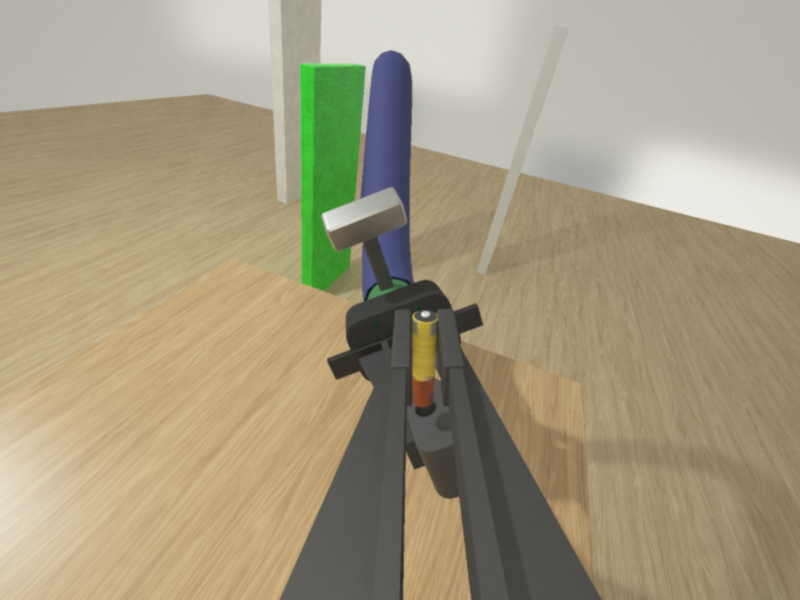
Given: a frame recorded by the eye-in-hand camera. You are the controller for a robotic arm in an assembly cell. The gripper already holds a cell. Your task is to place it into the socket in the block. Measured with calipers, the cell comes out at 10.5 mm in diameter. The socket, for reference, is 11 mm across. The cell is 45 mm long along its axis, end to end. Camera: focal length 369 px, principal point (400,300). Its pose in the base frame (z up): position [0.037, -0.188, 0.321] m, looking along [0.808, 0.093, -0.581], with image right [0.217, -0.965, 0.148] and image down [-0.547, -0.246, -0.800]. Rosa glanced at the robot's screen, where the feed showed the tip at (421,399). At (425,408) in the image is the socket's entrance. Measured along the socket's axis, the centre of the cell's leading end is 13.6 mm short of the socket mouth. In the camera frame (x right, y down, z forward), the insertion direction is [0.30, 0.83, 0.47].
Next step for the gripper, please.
Tilt the cell's back end 17.9 degrees left, pivoting on its tip. Move the cell 7.9 mm to the far side. Then push it straight in.

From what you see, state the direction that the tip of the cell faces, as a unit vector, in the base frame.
[-0.12, -0.17, -0.98]

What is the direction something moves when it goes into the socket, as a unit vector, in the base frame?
[0.00, -0.45, -0.89]

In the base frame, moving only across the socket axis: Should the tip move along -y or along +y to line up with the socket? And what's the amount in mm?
+y, 2.8 mm

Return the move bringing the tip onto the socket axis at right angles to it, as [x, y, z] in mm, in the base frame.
[7.3, 2.8, -1.4]
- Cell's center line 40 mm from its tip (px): (425,324)
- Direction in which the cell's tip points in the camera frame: [-0.01, 0.89, 0.46]
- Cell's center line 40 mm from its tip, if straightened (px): (395,330)
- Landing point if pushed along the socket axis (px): (429,419)
